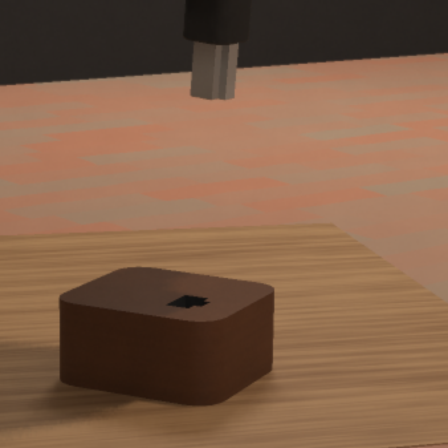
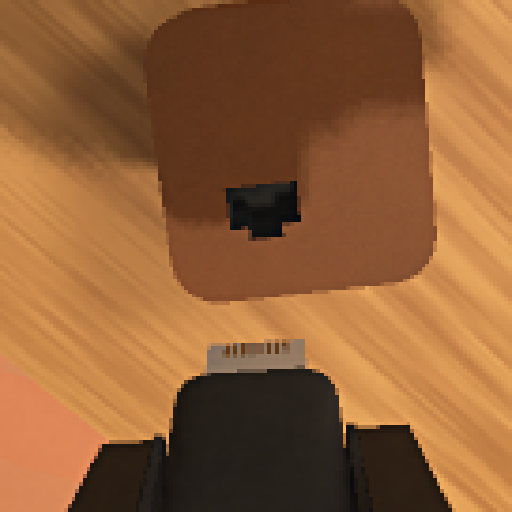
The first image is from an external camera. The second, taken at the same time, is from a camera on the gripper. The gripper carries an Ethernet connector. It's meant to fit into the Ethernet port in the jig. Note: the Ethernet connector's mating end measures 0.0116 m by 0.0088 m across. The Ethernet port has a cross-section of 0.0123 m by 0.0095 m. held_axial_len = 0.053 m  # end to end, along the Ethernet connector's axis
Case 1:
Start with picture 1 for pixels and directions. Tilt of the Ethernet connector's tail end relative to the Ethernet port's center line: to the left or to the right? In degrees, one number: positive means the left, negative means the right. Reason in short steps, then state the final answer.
Tip at (211,96)
20 mm back along its center line: (217,21)
If it were straight, that would be at (212,20)
The difference has a component of 4.7 px to the right
At about 3.8 px/mm, that's 4.7 / 3.8 = 1.2 mm
Its tail end leans asin(1.2 / 20) = 3° that way, so its tip points to the left
Final answer: -3

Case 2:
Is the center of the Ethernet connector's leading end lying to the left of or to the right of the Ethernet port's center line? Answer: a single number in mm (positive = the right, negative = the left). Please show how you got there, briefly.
Tip at (211,96), Ethernet port at (187,301)
Gap along the axis ≈ 57.9 mm
Pushed straight in, it lands at (208,305)
Its miss has a component of 21.3 px to the right
Scale that way ≈ 3.63 px/mm
Offset = 21.3 / 3.63 = 5.9 mm
Final answer: 5.9

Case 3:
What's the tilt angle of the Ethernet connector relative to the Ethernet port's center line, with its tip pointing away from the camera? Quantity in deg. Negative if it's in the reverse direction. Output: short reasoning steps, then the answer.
If it were straight, the Ethernet connector would be seen about 81° from end-on
It's seen about 80° from end-on
Its tail end leans 81 - 80 = 1° nearer to the camera, so its tip points further from the camera
Final answer: 1

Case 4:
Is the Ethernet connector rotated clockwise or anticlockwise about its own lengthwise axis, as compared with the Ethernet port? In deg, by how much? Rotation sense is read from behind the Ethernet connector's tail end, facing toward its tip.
3 deg clockwise

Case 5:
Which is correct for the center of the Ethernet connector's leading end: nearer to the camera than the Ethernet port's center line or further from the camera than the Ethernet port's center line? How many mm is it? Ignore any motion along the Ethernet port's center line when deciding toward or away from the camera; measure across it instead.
3.5 mm nearer

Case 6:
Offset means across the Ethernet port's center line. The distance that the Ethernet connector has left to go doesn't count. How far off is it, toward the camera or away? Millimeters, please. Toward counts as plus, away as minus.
+3.5 mm

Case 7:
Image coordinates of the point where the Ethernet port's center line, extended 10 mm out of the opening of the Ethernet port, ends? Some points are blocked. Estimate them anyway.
(187,266)

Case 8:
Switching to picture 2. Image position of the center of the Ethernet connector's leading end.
(258,366)

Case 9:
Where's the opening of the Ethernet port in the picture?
(263,205)

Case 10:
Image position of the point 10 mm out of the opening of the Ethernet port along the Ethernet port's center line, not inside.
(262,219)

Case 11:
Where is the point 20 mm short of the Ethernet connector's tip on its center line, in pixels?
(258,445)

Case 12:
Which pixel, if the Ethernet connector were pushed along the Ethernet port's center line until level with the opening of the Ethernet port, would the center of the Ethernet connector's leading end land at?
(265,244)

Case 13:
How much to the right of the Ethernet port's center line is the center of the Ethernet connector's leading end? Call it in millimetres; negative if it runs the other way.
0.1
